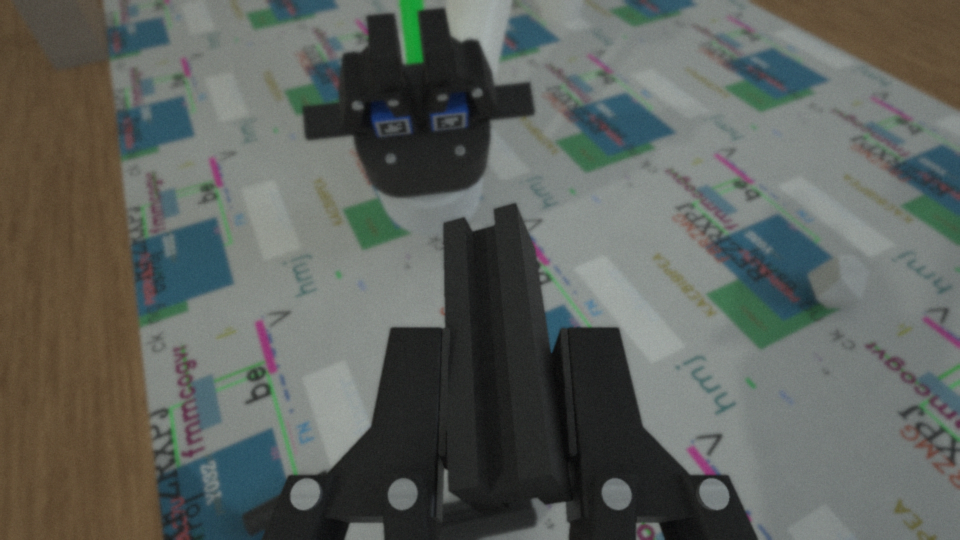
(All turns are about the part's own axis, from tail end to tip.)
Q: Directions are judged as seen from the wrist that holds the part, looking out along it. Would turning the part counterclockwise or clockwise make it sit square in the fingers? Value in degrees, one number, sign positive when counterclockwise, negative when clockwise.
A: -19
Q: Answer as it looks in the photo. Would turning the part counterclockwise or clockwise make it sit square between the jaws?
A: clockwise
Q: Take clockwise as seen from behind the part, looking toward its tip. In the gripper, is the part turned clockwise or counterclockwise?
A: counterclockwise
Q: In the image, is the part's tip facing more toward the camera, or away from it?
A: away
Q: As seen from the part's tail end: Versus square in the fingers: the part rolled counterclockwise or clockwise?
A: counterclockwise
